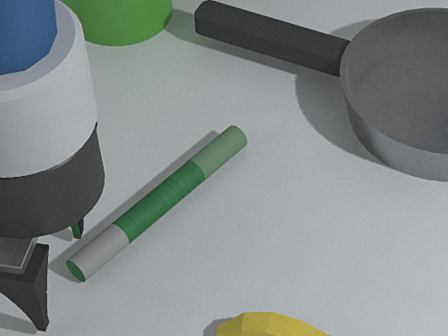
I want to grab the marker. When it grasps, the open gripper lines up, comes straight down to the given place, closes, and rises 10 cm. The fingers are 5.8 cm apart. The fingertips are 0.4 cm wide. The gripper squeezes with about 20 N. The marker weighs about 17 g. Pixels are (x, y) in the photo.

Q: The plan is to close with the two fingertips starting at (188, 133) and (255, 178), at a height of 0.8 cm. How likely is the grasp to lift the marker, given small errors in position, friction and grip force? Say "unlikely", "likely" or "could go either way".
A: likely
